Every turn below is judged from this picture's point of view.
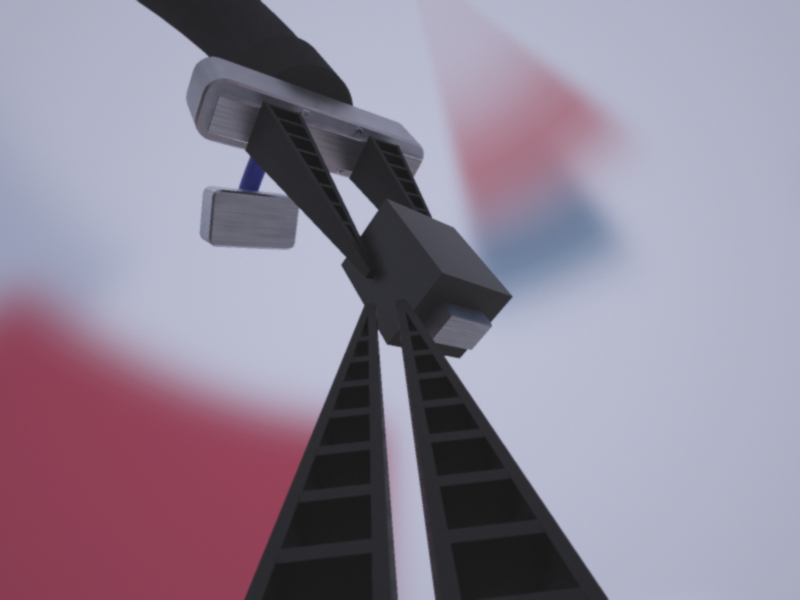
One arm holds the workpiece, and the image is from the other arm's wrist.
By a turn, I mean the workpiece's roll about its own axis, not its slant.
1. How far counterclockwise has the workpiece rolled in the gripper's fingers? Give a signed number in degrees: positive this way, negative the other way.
-8
